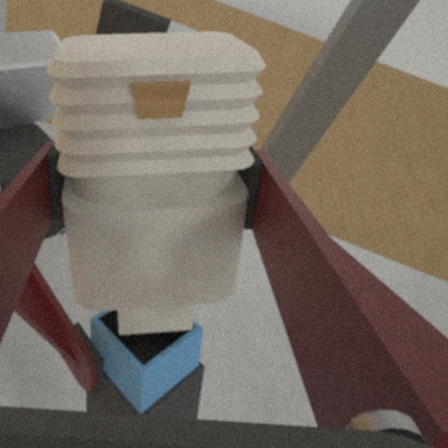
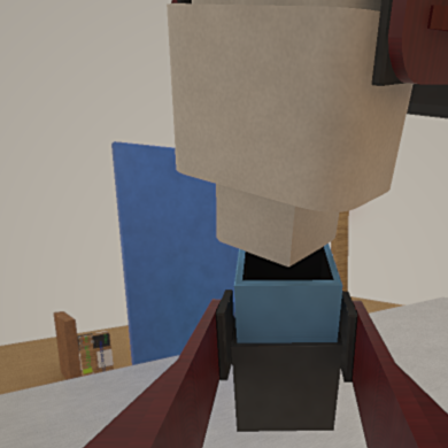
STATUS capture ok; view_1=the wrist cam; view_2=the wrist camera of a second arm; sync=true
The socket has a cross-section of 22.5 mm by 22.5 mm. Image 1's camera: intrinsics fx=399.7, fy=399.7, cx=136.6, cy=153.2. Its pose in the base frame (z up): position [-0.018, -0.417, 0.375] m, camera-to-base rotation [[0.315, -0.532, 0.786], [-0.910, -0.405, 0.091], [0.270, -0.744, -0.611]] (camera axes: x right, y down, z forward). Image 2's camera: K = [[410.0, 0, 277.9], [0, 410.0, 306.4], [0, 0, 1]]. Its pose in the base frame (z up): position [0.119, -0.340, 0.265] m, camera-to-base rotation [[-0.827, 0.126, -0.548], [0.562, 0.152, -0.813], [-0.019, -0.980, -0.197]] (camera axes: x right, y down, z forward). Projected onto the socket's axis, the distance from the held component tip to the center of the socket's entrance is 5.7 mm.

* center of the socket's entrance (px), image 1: (146, 322)
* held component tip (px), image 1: (152, 305)
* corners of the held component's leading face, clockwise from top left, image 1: (118, 283), (178, 279), (190, 329), (121, 334)
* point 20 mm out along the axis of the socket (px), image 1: (149, 274)
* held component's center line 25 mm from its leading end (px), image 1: (152, 243)
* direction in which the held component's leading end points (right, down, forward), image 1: [0.02, 0.90, 0.44]
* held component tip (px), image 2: (277, 241)
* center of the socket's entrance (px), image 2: (286, 260)
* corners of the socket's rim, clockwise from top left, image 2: (245, 244), (323, 244), (334, 280), (242, 280)
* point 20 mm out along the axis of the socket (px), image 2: (287, 185)
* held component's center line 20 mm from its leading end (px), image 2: (283, 161)
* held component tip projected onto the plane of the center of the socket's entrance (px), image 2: (277, 261)
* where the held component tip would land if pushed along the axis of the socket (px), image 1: (151, 318)

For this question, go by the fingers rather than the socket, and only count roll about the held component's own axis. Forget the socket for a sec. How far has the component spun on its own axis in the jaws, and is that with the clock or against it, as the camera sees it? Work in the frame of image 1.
7 degrees against the clock

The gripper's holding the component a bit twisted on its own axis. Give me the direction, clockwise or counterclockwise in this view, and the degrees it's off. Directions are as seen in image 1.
Counterclockwise, 7°

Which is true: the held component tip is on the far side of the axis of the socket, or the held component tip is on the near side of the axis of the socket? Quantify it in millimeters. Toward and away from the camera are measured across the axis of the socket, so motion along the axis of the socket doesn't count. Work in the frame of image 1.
2.0 mm to the far side

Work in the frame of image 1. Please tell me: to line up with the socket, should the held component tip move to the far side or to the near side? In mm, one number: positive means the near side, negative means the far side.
2.0

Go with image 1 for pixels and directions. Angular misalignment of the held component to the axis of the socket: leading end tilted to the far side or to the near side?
far side

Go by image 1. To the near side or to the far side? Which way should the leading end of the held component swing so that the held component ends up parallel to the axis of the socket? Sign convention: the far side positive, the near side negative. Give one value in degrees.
-2

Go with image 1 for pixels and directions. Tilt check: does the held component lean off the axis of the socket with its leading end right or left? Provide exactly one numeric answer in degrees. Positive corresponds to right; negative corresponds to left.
3

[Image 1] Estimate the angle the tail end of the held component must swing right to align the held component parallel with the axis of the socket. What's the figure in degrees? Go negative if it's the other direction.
3
